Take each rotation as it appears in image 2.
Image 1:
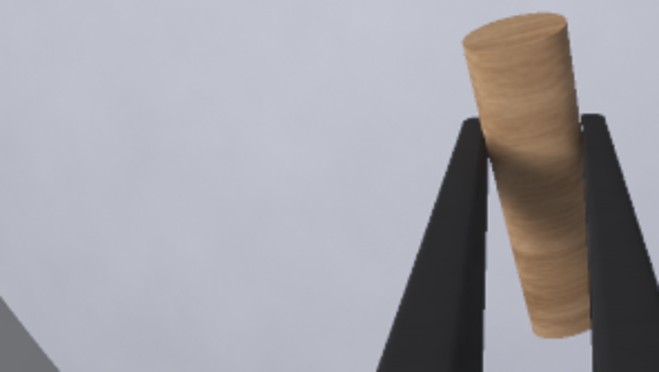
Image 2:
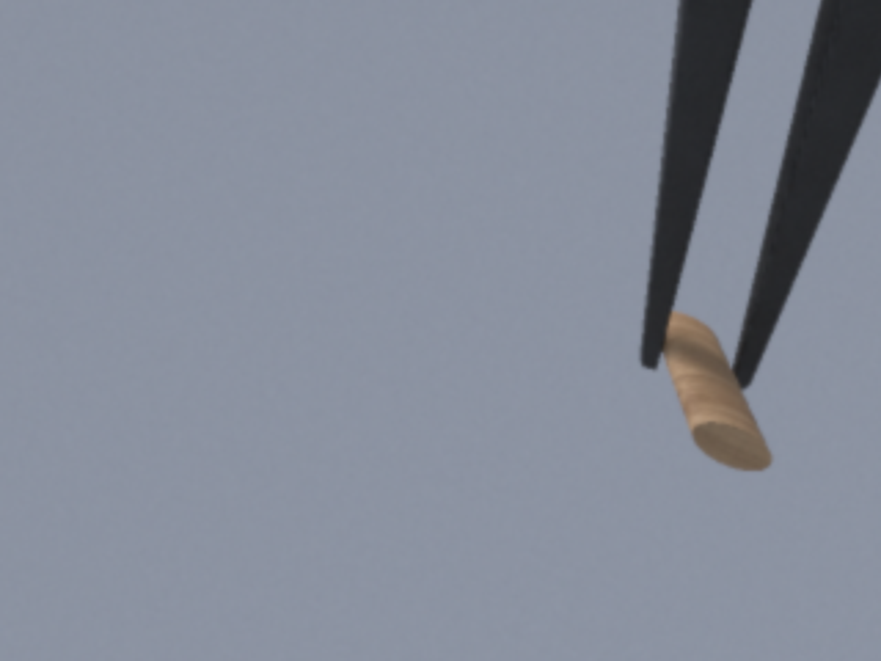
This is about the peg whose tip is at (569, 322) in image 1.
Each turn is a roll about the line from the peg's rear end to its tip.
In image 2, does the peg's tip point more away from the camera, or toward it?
Toward

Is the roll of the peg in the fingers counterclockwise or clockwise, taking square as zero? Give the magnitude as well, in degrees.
Clockwise, 12°
